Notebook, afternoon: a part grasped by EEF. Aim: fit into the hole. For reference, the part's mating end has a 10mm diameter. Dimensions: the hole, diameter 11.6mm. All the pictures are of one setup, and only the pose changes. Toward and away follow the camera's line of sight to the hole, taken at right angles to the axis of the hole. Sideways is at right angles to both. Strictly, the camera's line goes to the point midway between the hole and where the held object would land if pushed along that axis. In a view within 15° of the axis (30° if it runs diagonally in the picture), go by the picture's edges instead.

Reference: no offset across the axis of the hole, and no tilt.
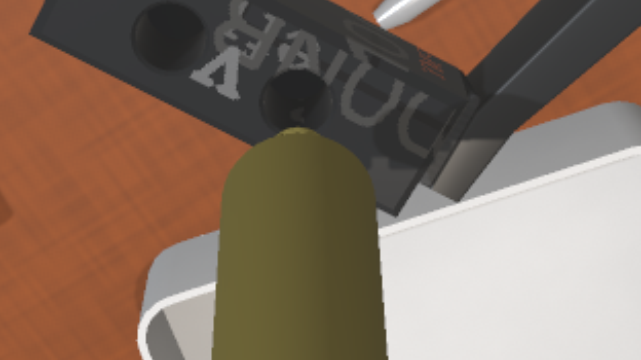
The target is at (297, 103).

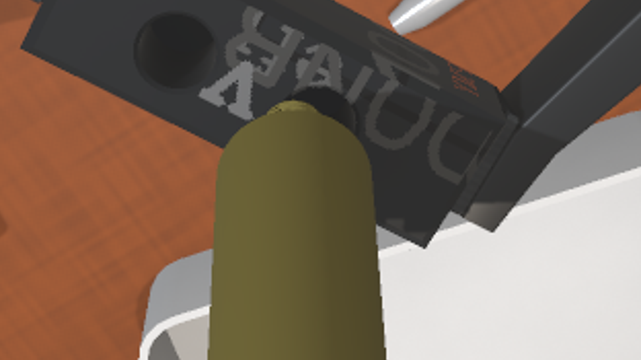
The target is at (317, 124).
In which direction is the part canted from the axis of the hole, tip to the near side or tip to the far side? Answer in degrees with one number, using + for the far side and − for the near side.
-2
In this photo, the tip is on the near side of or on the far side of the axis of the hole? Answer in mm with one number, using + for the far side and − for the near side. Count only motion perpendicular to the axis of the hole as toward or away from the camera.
0
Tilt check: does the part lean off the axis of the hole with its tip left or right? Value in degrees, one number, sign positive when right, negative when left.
0
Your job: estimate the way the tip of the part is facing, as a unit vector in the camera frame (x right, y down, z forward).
[0.00, -0.44, 0.90]

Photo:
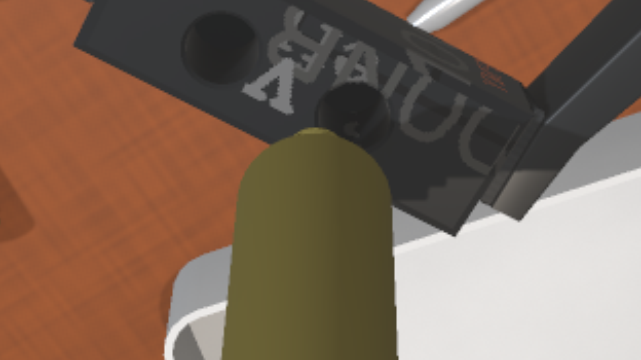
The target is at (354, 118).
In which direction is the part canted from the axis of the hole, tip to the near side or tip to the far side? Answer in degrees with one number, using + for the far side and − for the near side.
0
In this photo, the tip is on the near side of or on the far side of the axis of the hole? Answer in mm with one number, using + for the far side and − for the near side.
1
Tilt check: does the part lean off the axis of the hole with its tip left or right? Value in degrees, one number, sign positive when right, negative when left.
1
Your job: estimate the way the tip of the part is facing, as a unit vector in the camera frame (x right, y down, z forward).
[0.03, -0.40, 0.91]

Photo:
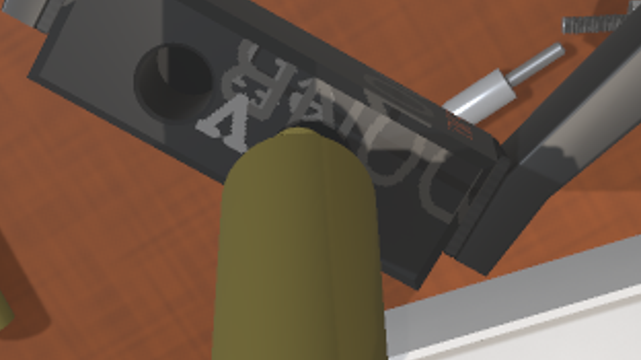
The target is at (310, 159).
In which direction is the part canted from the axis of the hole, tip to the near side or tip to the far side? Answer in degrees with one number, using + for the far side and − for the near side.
-6
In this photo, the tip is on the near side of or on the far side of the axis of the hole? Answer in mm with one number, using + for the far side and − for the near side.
-1
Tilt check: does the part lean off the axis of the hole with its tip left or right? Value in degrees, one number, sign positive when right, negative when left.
-6
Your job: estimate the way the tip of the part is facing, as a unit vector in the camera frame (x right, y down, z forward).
[0.01, -0.40, 0.91]

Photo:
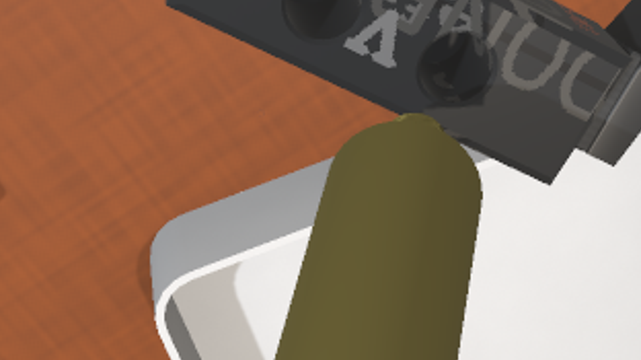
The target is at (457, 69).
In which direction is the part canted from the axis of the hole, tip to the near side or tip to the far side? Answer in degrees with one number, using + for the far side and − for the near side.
9
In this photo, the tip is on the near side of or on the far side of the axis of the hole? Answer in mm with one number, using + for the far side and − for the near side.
2
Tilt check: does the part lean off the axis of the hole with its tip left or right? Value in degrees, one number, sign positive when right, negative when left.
14
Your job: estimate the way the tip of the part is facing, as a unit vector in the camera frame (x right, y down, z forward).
[0.17, -0.42, 0.89]

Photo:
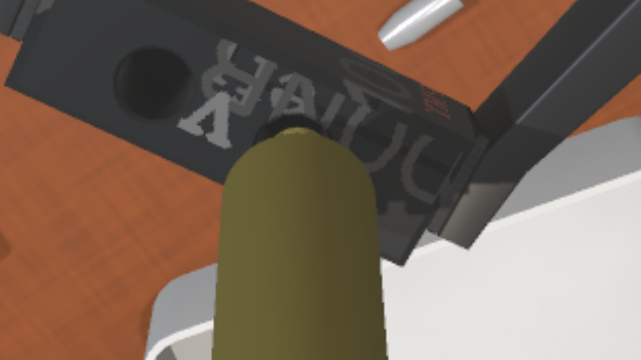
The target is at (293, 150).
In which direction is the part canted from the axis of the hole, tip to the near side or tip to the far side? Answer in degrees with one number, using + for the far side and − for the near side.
0
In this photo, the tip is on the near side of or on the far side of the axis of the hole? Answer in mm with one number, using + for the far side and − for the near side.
-1
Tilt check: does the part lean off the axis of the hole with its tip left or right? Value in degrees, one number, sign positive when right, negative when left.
0
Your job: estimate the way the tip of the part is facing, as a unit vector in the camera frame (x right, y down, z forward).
[0.01, -0.40, 0.91]

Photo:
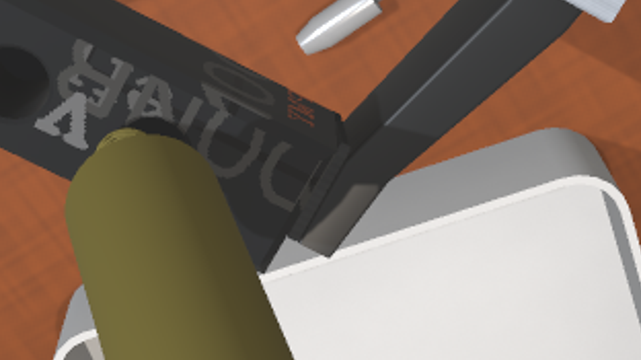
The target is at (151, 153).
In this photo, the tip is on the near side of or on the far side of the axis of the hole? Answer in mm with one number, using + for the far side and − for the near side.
-1
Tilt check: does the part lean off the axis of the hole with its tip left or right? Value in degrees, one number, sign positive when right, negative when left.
-14
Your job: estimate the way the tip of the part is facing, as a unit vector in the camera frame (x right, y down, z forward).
[-0.24, -0.40, 0.88]

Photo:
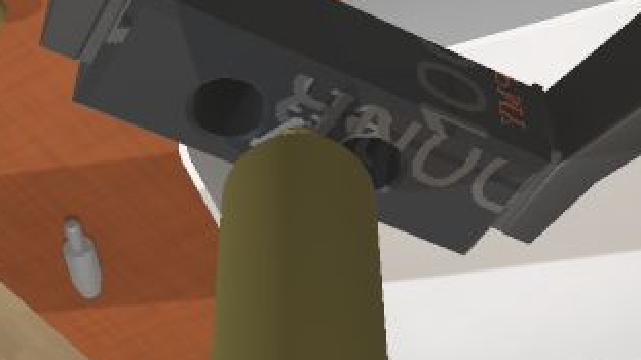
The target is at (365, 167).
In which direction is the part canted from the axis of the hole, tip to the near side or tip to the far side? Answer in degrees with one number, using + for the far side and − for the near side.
20
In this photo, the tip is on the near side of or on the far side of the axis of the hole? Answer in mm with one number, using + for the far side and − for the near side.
-4
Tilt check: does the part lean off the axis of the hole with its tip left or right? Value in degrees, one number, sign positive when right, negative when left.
-1
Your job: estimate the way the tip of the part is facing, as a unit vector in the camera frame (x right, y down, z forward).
[0.01, -0.40, 0.91]
